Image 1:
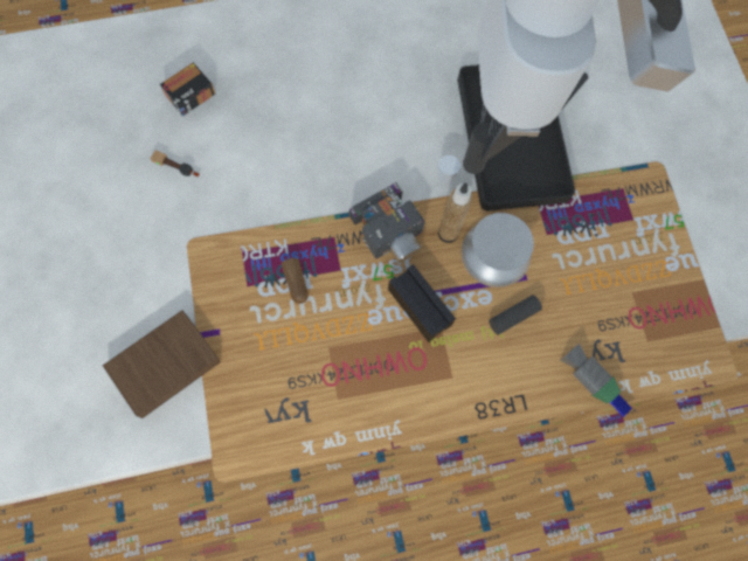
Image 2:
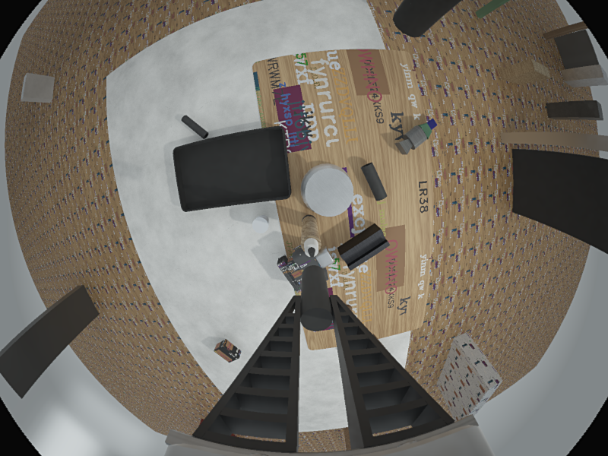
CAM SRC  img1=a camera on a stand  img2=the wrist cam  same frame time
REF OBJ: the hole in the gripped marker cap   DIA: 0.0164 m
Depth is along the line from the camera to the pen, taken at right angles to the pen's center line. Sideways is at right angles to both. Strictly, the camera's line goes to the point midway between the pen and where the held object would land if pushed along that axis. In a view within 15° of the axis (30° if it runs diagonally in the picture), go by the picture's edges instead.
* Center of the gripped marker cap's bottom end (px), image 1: (473, 164)
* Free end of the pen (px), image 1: (465, 185)
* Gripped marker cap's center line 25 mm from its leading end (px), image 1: (478, 149)
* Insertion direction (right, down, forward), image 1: [-0.03, 0.30, 0.95]
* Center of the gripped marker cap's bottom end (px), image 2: (313, 275)
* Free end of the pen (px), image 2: (311, 255)
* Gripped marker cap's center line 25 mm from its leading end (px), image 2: (314, 293)
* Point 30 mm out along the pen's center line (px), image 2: (313, 270)
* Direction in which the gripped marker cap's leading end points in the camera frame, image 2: [0.00, -0.29, 0.96]
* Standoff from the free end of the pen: 39.4 mm
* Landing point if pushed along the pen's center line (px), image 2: (311, 254)
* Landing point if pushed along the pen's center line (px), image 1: (465, 184)
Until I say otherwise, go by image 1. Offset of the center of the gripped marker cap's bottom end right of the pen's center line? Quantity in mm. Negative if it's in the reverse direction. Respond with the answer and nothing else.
+0.2
